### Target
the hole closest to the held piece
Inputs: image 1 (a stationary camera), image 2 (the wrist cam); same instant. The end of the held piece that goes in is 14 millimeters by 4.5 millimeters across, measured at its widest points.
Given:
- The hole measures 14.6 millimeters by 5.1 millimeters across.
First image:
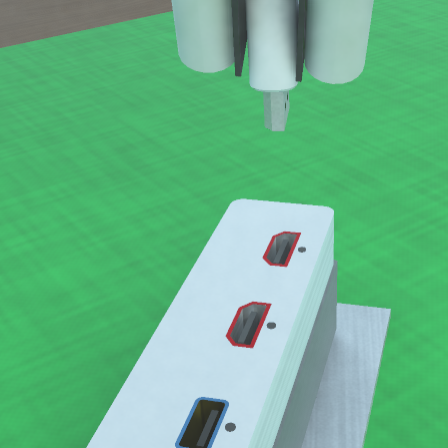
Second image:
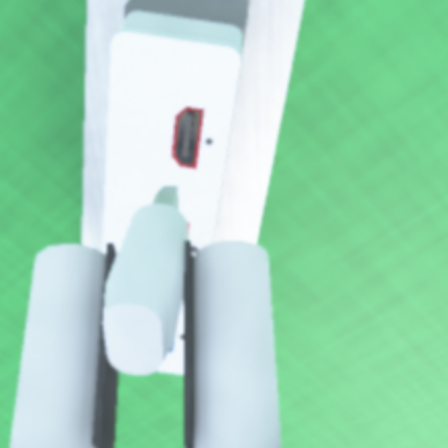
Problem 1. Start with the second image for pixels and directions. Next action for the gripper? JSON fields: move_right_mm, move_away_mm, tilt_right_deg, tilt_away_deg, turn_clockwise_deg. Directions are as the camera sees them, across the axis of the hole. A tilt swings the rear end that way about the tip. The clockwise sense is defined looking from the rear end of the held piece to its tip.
{"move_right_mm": 0.0, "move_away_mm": -0.1, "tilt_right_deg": 1, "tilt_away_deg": 2, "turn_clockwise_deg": 8}
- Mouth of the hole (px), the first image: (280, 248)
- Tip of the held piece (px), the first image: (277, 120)
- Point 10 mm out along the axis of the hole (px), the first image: (279, 212)
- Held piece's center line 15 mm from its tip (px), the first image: (274, 52)
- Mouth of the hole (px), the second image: (186, 138)
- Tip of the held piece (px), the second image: (168, 216)
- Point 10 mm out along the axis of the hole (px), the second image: (182, 158)
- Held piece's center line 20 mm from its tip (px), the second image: (150, 278)
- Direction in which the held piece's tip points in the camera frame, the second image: [0.07, -0.50, 0.86]
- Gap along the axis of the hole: 33.5 mm
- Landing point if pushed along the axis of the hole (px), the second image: (186, 138)
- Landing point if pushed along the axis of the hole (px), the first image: (280, 248)
